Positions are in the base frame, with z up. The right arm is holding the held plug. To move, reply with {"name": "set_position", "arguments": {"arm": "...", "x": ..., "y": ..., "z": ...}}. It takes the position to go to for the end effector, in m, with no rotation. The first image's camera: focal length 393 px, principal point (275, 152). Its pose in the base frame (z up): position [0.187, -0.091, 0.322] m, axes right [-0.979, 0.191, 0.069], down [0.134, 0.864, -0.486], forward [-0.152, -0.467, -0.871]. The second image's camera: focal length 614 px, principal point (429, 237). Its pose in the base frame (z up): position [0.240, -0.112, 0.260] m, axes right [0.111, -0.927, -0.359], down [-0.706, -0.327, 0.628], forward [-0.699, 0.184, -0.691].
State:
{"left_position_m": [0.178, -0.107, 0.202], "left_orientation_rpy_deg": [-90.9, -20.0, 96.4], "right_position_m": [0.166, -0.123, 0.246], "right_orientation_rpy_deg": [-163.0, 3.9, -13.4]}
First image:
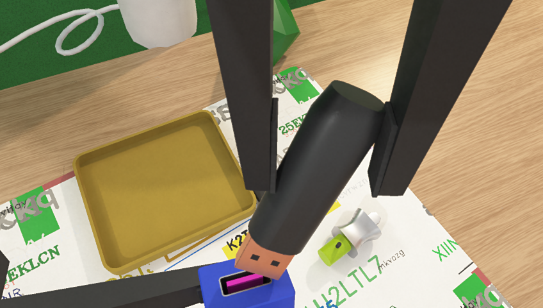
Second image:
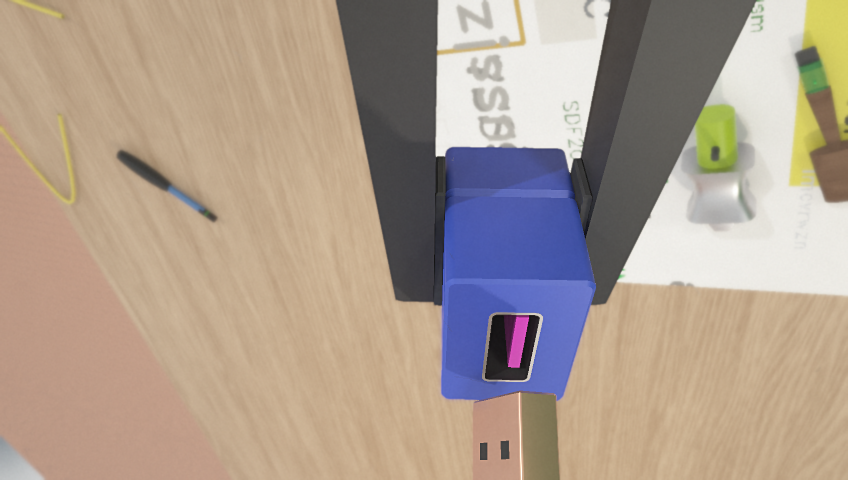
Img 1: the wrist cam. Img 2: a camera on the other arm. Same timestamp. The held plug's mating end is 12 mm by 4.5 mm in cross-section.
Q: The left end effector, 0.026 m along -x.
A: {"name": "set_position", "arguments": {"arm": "left", "x": 0.152, "y": -0.107, "z": 0.202}}
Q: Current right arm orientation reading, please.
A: [-163.0, 3.9, -13.4]
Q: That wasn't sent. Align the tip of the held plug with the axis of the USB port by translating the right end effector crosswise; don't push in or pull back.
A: {"name": "set_position", "arguments": {"arm": "right", "x": 0.169, "y": -0.123, "z": 0.246}}
